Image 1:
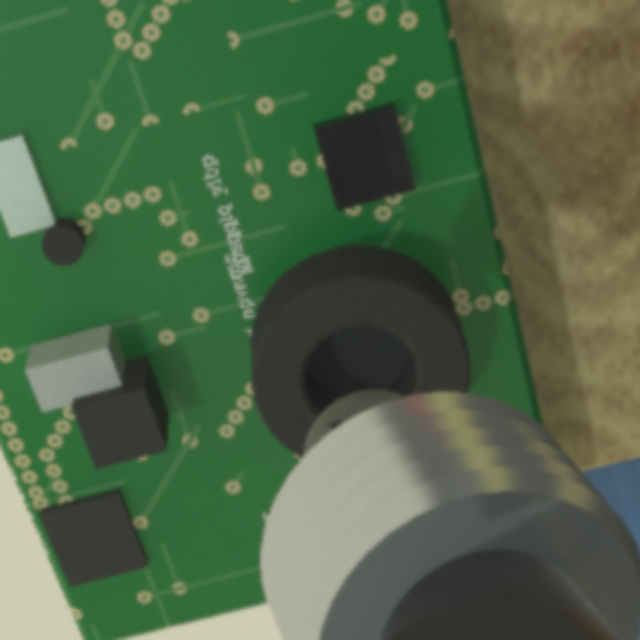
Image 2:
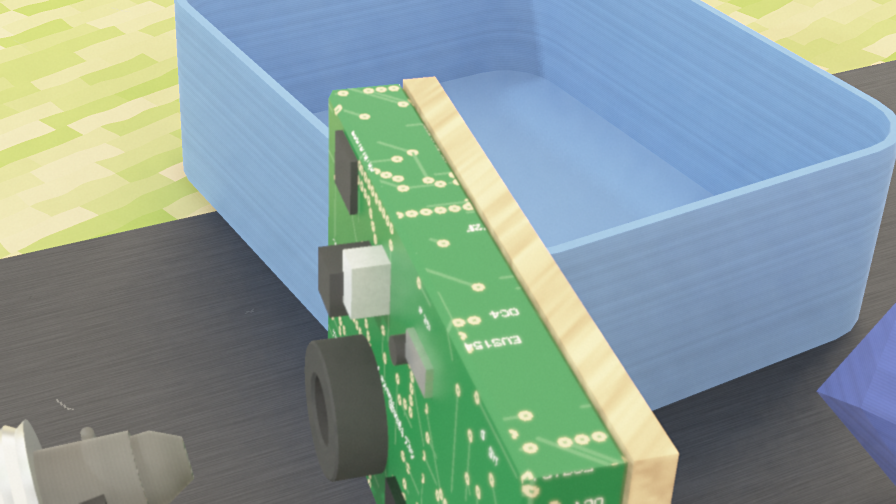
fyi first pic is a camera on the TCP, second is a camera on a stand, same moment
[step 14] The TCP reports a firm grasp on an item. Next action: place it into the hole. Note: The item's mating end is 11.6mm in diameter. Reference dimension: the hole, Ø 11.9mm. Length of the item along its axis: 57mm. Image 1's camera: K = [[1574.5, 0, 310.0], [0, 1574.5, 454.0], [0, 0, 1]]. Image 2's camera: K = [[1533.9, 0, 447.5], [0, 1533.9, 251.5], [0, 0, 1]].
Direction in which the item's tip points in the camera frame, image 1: [-0.22, -0.43, 0.87]
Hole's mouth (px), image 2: [319, 411]
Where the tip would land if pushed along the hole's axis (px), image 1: [340, 322]
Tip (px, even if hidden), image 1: [355, 428]
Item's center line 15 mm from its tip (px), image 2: [92, 487]
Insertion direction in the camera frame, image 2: [0.96, -0.12, 0.27]
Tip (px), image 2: [187, 457]
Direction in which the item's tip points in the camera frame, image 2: [0.94, -0.28, 0.17]
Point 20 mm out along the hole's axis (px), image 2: [197, 430]
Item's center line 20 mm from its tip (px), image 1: [417, 534]
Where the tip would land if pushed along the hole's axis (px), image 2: [329, 435]
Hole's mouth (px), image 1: [361, 378]
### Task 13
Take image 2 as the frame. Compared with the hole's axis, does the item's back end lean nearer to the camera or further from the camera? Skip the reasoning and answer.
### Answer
Further
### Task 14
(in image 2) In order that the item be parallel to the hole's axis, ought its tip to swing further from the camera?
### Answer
Yes
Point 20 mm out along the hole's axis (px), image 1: [377, 475]
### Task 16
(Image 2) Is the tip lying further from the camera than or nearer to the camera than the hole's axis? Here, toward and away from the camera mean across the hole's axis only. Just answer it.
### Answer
Nearer
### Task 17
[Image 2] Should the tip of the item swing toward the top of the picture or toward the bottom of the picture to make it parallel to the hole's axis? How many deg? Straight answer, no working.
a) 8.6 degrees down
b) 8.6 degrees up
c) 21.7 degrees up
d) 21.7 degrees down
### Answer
a
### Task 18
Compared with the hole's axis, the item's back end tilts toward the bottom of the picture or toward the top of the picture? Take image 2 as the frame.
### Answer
Down
